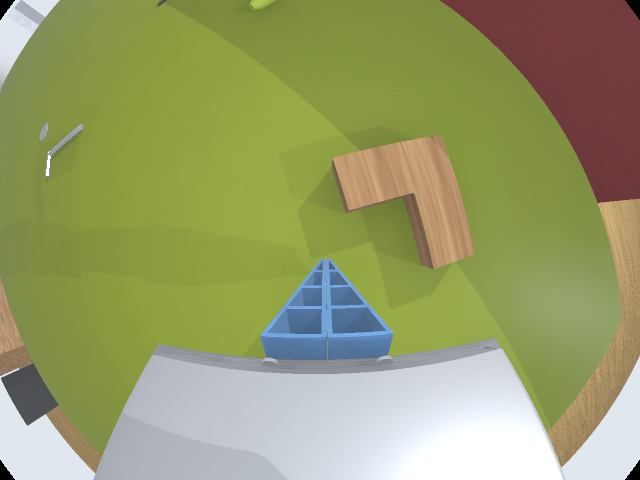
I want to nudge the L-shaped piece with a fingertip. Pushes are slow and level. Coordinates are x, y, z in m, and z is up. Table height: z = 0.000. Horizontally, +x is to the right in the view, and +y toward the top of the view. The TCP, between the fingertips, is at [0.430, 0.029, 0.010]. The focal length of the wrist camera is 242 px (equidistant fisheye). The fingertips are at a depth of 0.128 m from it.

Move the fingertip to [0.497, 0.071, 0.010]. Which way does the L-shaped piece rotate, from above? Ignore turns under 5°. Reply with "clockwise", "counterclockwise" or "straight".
counterclockwise

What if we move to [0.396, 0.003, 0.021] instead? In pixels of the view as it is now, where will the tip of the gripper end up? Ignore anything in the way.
[261, 322]

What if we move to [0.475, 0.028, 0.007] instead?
[405, 270]
